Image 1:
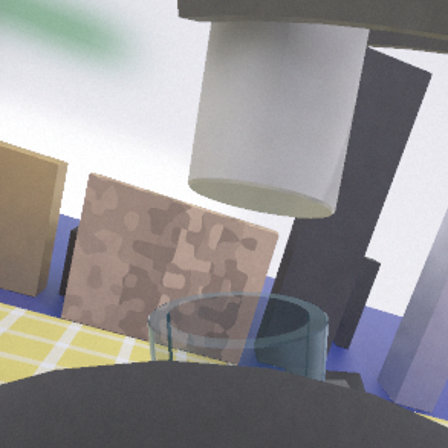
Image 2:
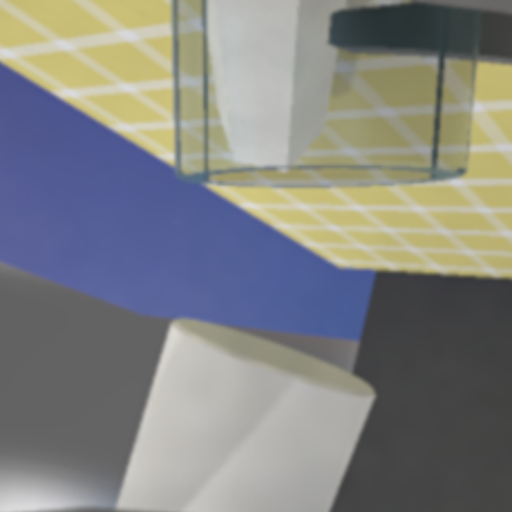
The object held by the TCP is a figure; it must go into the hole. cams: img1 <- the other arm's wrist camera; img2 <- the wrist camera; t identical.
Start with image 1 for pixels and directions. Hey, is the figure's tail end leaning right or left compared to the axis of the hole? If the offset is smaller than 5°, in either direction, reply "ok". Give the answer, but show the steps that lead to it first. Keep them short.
Leading end at [261, 201]
20 mm back along its center line: [280, 85]
If it were straight, that would be at [261, 76]
The difference has a component of 19.9 px right
At about 5.8 px/mm, that's 19.9 / 5.8 = 3.4 mm
Its tail end leans asin(3.4 / 20) = 10° that way, so its leading end points left
Final answer: right
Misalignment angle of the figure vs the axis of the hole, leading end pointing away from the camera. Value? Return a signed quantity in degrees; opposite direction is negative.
-16
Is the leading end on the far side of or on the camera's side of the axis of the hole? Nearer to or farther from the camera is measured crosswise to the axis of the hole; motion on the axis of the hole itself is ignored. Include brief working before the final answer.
Image 1: leading end at [261, 201], hole at [238, 314]
Image 2: leading end at [275, 354], hole at [319, 178]
Let g be the gap along the axis, d the offset away from image 1's camera, and s the offset to the right in image 1
s ≈ 4.3 mm
In image 1 it looks 20.5 mm out along the axis: 0.95 g + 0.3 d - 0.01 s = 20.5
In image 2 it looks -4.8 mm across the axis (right is positive): -0.87 d - 0.49 s = -4.8
Solving: g = 20.6 mm, d = 3.1 mm
Final answer: far side
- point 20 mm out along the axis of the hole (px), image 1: [237, 206]
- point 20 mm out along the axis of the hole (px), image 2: [313, 348]
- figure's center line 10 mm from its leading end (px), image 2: [249, 427]
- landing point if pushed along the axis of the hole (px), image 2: [277, 177]
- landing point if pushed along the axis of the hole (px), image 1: [260, 310]
